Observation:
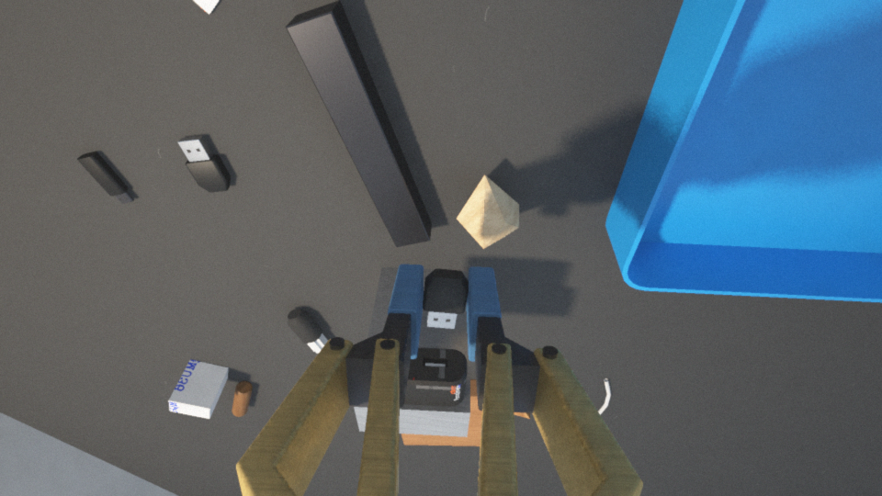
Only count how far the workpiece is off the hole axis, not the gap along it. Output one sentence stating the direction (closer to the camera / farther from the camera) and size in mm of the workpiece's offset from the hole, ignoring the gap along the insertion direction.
The workpiece is 1.1 mm closer to the camera.
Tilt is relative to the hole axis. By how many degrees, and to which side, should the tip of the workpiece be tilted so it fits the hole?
4° to the right
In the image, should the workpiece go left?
Yes
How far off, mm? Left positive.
-2.1 mm
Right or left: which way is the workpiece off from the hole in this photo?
It's off to the right.
